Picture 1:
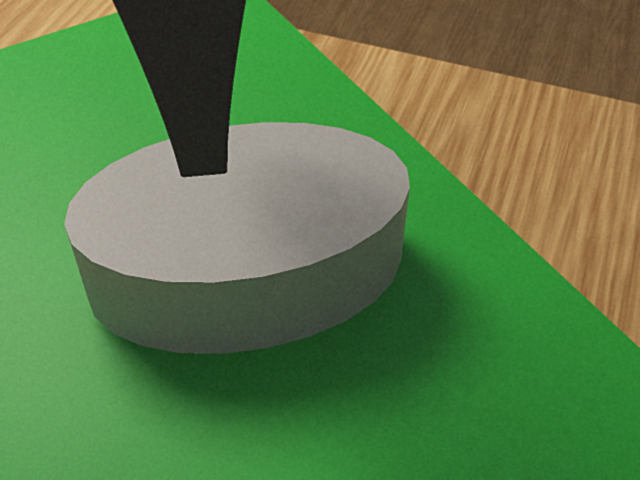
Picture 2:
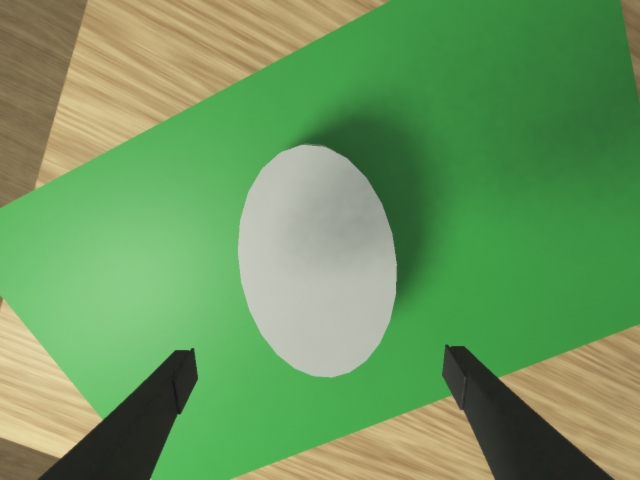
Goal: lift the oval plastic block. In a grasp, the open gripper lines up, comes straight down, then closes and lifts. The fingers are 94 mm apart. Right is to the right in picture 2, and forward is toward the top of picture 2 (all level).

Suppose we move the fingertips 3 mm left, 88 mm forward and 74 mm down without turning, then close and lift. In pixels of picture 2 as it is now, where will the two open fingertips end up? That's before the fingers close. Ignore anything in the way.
[221, 125] and [405, 123]

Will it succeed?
No
